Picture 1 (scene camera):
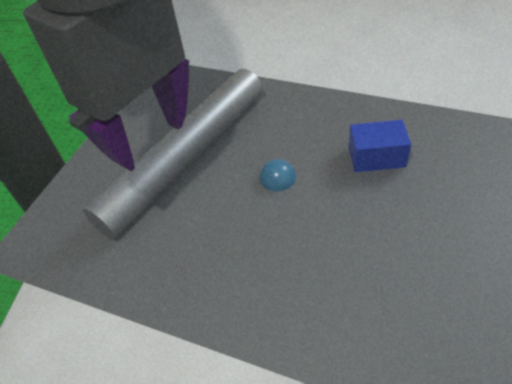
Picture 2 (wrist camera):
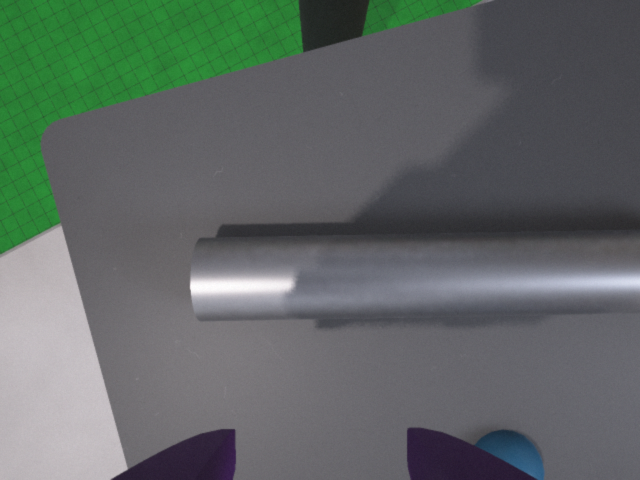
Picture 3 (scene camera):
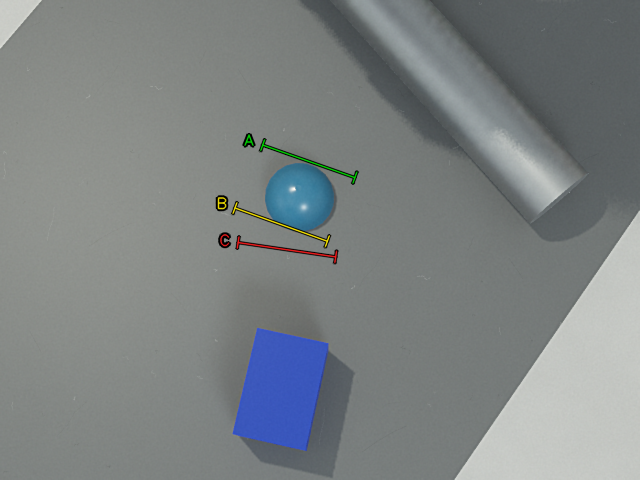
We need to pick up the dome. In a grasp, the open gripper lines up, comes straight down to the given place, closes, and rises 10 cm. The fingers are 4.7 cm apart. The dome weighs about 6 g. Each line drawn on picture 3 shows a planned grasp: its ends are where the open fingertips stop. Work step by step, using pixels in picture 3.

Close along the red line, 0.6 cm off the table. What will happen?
Open fingertips: (238, 242) and (335, 256)
Way in: clear.
Between the pads: nothing. They close 0.7 cm to the side of it.
Answer: The fingers miss it, and close on air.
